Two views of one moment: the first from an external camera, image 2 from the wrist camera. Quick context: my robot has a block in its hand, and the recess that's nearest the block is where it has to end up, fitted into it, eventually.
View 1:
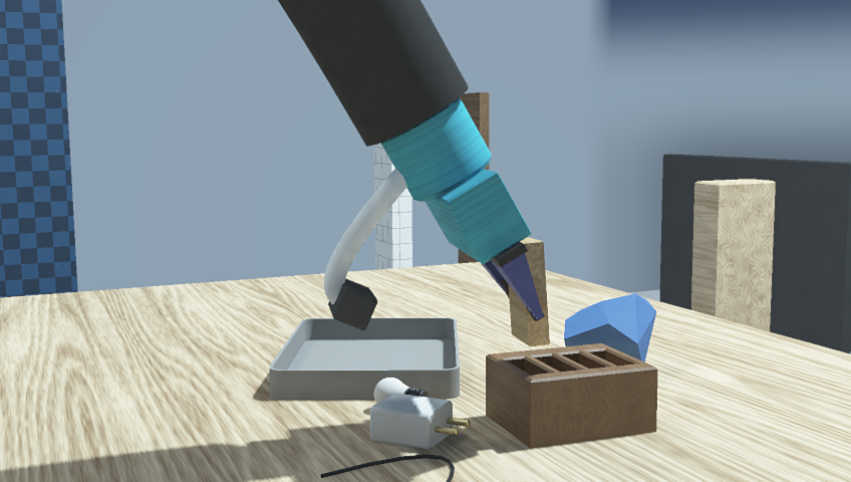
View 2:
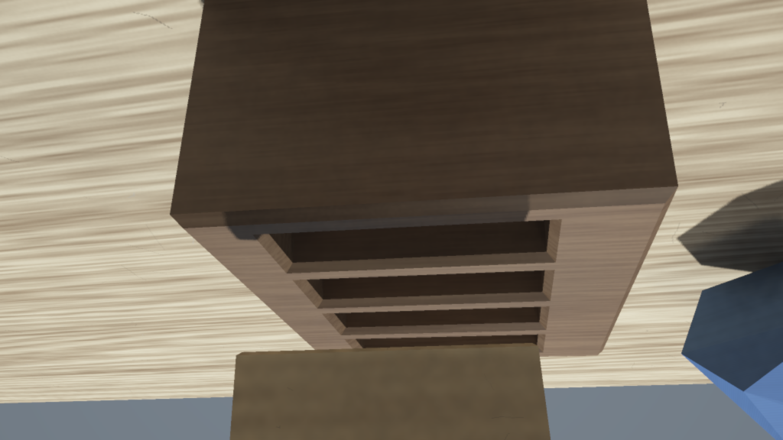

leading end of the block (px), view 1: (530, 340)
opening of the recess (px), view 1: (527, 365)
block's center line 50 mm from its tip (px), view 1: (525, 267)
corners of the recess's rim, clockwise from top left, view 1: (504, 358), (523, 356), (552, 372), (531, 374)
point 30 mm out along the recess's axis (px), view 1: (527, 322)
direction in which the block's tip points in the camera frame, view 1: [0.07, 0.99, 0.09]
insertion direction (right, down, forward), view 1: [0.01, 0.99, 0.13]
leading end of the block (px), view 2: (387, 360)
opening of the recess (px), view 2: (410, 249)
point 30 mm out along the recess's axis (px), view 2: (408, 437)
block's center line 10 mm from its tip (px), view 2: (389, 425)
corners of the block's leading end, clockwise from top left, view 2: (242, 352), (532, 342), (518, 367), (257, 375)
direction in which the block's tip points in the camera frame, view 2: [-0.03, -0.89, 0.46]
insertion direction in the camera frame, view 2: [0.02, -0.91, 0.41]
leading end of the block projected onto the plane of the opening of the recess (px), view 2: (389, 250)
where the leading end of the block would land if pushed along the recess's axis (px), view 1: (530, 366)
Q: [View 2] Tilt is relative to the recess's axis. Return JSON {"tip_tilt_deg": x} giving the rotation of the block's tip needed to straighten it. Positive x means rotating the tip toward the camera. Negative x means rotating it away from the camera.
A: {"tip_tilt_deg": 3}
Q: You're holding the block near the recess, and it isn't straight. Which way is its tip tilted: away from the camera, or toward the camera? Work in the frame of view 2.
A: away
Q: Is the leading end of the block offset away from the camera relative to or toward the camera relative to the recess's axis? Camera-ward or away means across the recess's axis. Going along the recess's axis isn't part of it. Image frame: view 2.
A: away
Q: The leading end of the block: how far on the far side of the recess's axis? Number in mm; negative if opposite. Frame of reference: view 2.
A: 1
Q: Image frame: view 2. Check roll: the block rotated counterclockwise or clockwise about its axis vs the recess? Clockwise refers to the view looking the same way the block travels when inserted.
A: clockwise
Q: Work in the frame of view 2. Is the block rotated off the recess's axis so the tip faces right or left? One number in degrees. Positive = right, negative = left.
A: -3
